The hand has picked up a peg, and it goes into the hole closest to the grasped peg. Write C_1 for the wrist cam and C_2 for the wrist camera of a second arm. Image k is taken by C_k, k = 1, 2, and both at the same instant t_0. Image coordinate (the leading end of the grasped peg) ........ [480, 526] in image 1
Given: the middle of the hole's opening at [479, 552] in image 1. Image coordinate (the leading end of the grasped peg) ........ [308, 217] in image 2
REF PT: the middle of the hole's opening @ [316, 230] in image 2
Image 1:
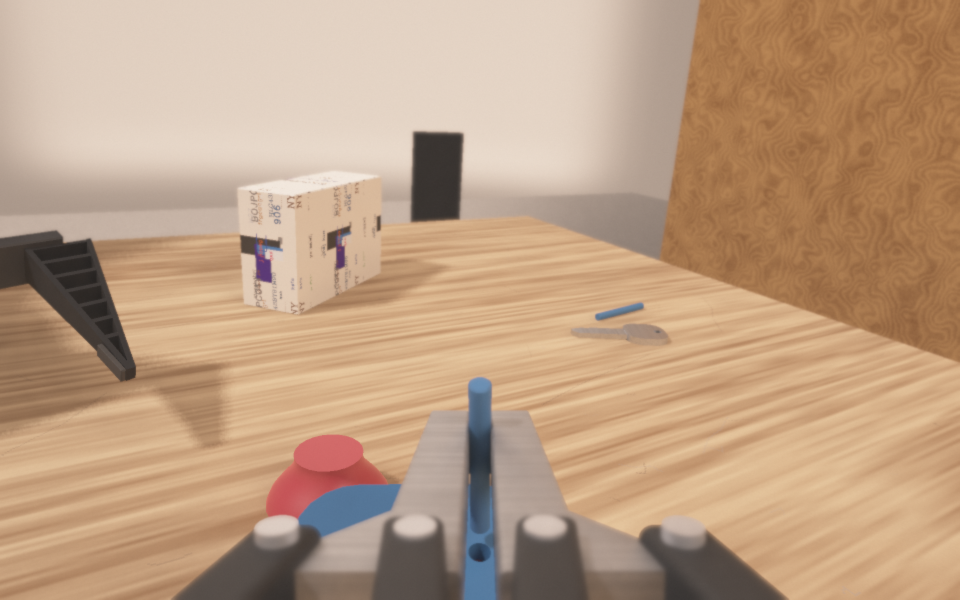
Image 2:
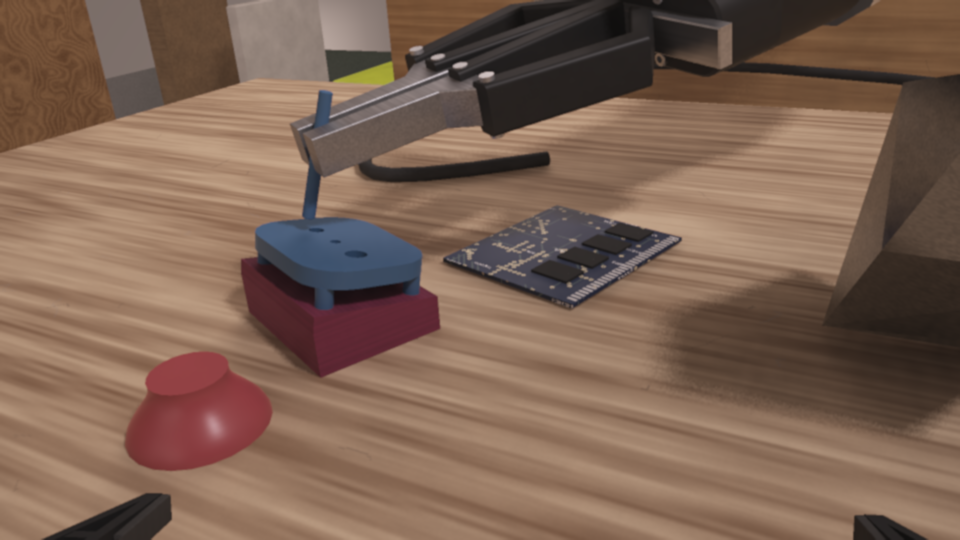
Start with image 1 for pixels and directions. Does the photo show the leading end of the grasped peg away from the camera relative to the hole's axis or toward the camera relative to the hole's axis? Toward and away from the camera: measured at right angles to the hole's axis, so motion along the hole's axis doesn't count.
Away

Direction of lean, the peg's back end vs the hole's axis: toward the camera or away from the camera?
Toward

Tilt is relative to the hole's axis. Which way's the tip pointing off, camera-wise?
Away from the camera.

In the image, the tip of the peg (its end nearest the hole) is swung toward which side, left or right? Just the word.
right
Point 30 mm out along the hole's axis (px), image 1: [492, 440]
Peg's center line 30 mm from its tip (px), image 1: [479, 420]
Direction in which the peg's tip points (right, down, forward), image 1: [0.00, 0.83, 0.56]
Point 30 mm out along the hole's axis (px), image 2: [319, 133]
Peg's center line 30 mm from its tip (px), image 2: [321, 120]
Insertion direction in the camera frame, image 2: [-0.10, 0.94, 0.32]
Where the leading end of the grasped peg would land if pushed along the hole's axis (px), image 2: [308, 230]
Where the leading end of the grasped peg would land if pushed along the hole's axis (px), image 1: [478, 540]

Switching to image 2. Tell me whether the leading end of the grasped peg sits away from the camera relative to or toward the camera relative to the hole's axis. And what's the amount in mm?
Toward, 1 mm

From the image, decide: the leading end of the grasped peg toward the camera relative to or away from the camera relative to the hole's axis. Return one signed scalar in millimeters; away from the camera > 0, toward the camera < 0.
-1

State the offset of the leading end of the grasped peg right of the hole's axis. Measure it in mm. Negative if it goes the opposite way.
-3
